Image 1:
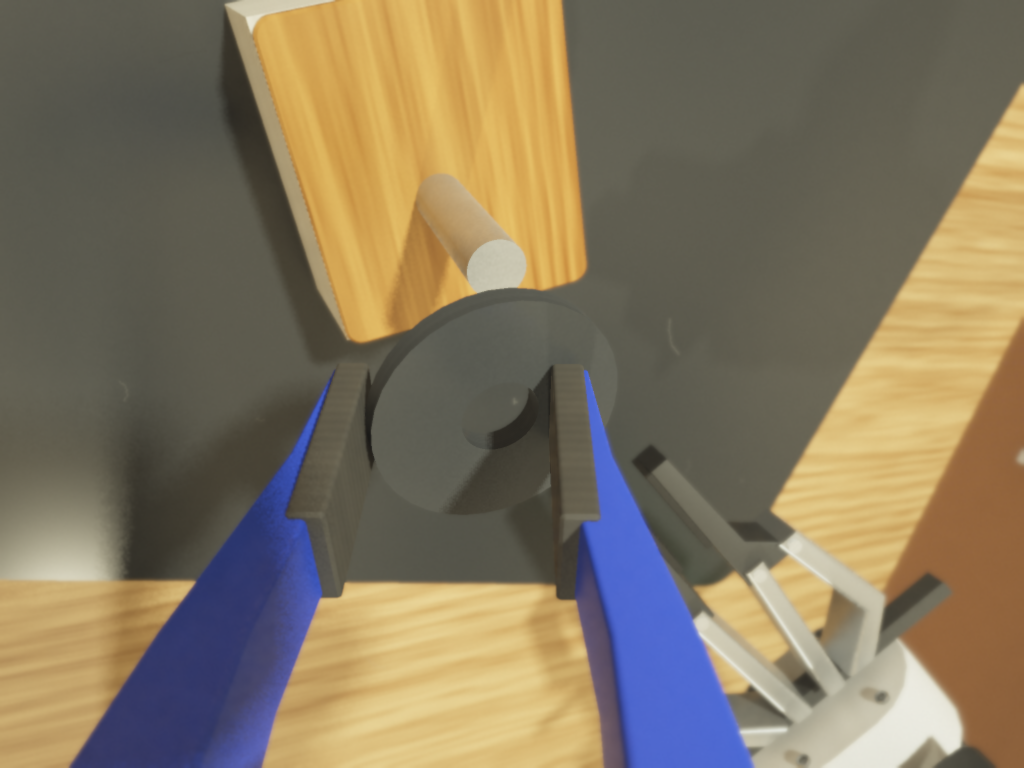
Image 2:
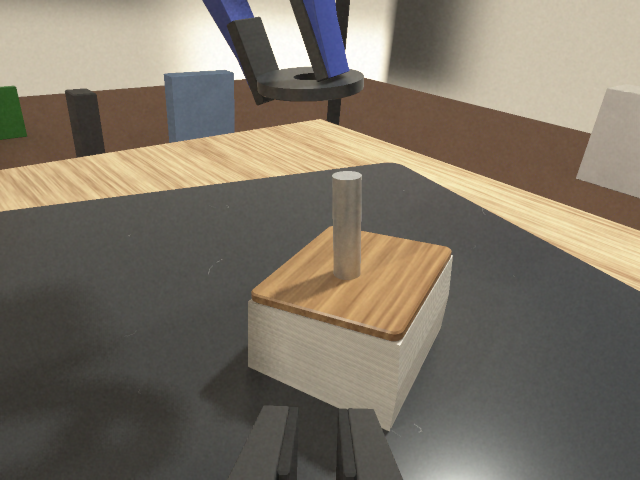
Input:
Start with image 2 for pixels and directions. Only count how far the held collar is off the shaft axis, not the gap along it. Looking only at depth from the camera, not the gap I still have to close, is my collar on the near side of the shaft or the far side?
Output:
It's on the far side.
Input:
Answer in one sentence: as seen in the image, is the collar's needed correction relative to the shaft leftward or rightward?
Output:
Its needed correction is rightward.
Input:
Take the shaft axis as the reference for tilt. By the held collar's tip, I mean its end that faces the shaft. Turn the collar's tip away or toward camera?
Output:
toward
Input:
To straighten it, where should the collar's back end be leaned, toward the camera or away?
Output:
It should be leaned away from the camera.
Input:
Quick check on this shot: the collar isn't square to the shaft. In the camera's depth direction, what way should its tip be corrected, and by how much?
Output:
Toward the camera, 5°
